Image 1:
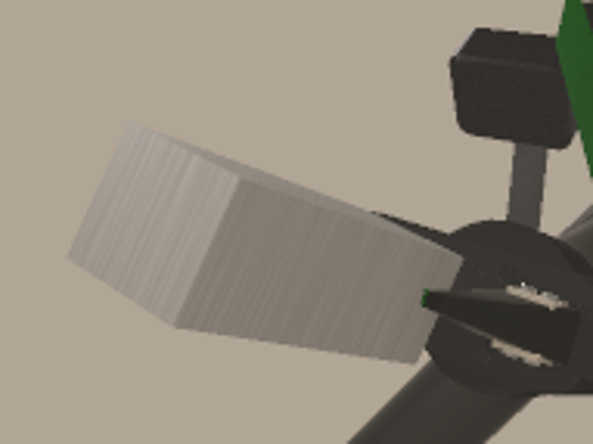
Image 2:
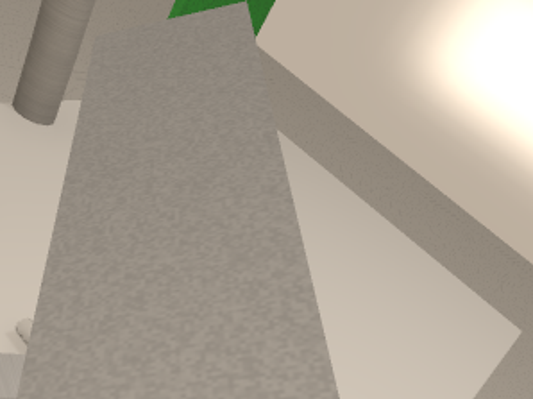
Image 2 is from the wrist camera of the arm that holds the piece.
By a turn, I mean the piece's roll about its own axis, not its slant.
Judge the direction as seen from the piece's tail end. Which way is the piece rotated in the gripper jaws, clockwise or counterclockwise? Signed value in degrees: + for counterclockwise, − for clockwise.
8.0
